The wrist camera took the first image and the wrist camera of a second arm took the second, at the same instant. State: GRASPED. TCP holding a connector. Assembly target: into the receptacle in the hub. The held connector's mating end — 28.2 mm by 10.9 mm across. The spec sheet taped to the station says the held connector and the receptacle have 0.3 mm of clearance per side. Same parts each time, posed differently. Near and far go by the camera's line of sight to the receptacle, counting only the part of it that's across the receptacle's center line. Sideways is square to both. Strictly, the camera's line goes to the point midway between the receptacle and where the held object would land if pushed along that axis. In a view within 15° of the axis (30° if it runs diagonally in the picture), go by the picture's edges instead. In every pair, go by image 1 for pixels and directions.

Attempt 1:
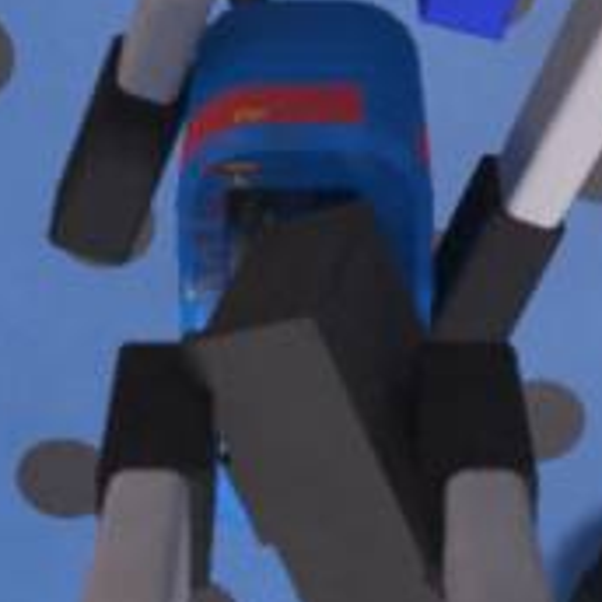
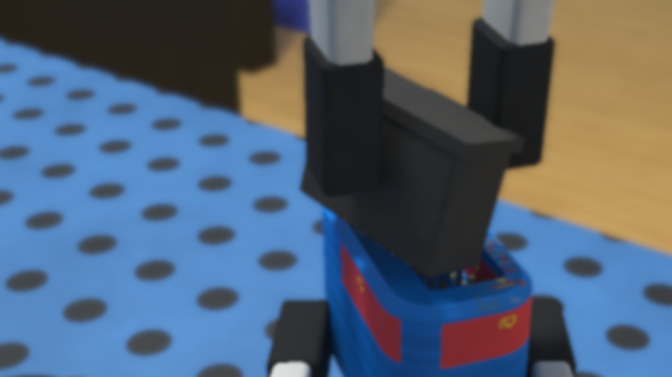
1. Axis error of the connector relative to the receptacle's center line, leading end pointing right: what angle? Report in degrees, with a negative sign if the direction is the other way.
14
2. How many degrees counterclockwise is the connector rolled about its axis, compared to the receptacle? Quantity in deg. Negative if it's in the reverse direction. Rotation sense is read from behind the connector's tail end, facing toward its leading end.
23

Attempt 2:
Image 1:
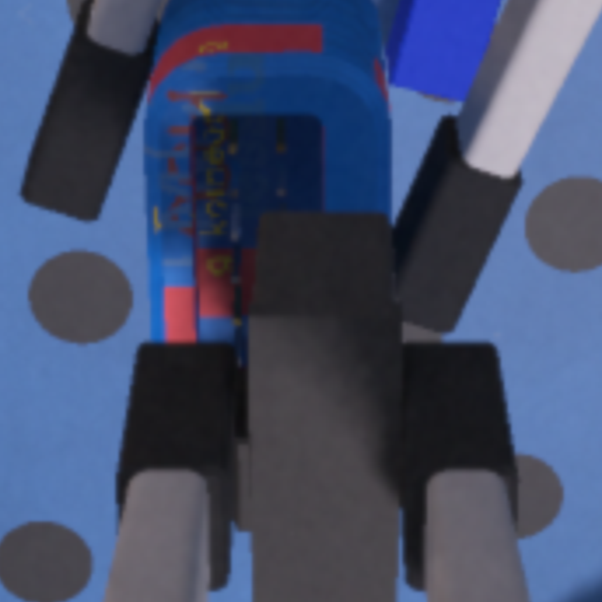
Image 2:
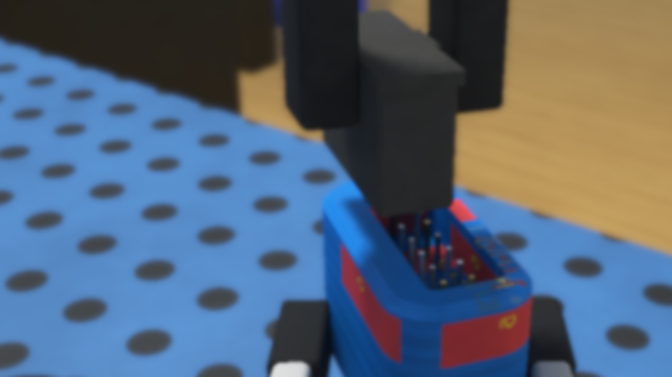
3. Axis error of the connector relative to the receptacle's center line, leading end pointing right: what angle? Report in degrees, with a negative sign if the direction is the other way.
1
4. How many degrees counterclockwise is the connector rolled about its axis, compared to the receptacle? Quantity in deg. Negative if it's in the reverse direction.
0

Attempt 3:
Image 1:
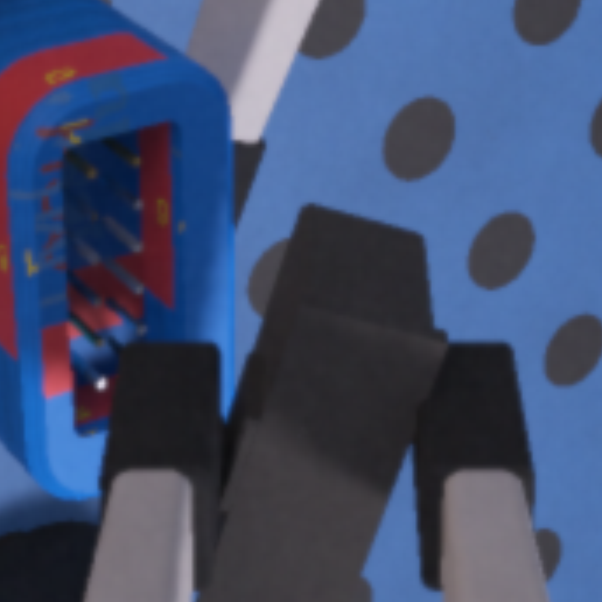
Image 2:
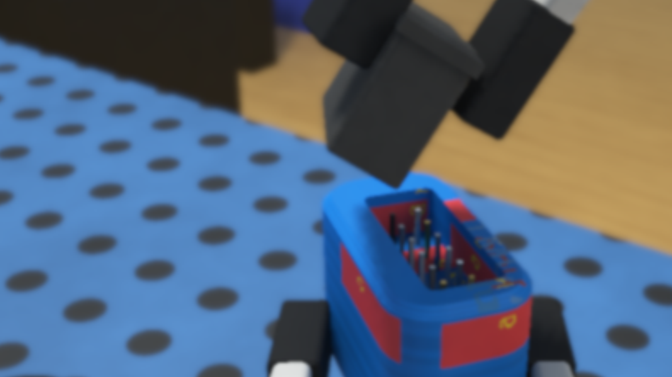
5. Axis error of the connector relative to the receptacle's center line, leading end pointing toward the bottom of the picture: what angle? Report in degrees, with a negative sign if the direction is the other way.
-24
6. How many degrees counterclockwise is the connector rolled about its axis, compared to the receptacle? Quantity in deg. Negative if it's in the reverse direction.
-17

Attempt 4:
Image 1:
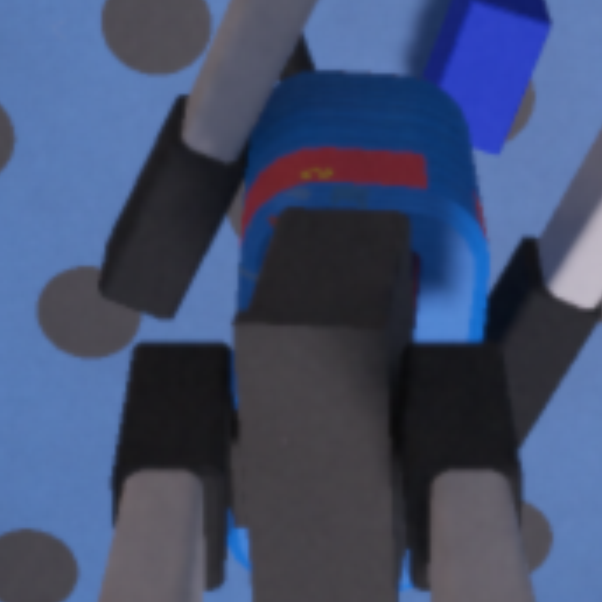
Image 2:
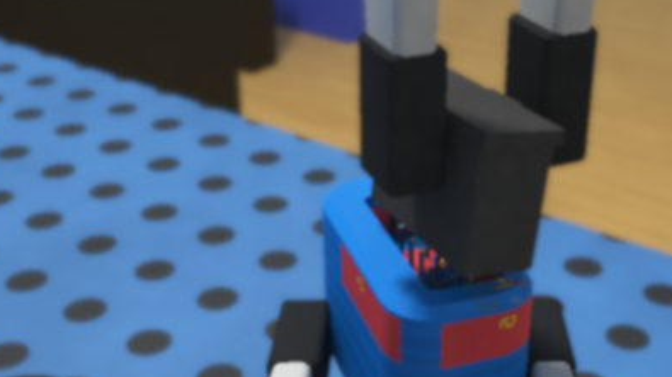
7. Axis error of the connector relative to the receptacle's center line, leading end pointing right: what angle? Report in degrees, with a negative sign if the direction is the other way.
8
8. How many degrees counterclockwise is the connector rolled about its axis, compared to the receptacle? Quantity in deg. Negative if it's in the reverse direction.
6

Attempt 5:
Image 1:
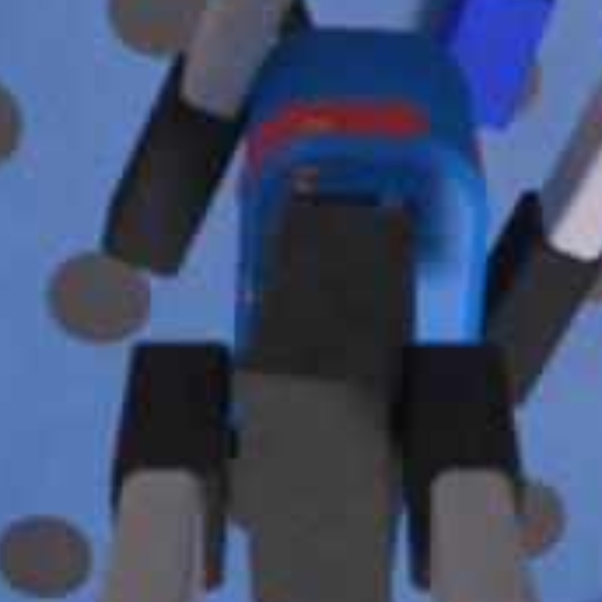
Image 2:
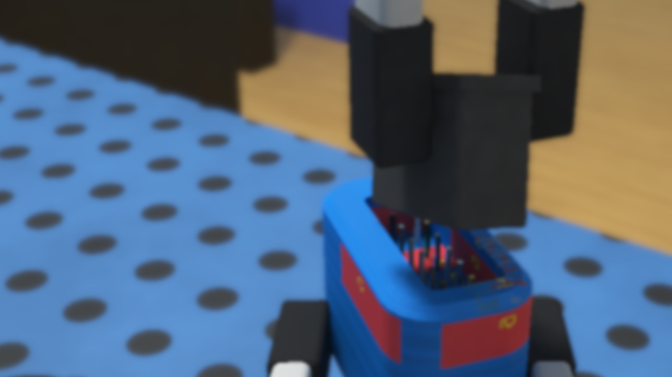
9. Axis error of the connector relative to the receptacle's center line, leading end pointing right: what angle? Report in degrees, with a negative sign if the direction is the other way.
10
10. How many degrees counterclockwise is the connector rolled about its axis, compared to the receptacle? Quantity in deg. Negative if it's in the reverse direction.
3

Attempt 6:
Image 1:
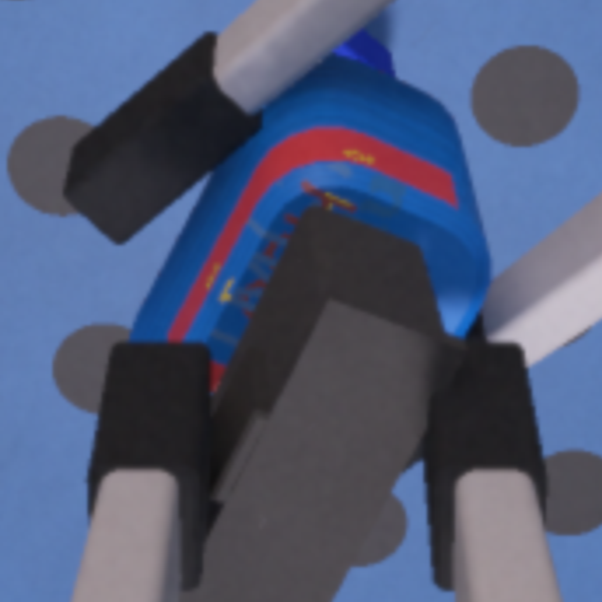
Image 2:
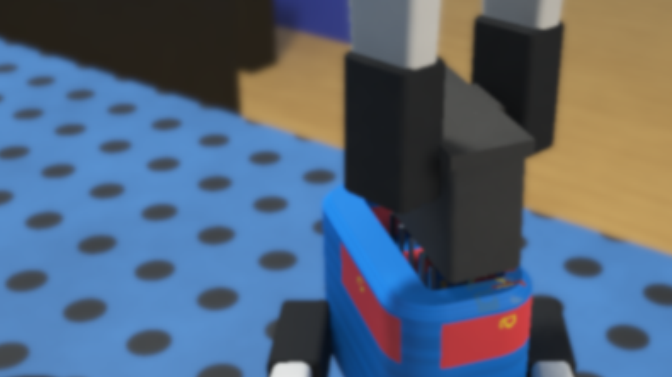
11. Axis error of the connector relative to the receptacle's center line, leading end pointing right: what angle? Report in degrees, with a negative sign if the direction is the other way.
-3
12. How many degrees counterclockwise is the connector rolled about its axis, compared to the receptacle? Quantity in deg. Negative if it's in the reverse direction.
2
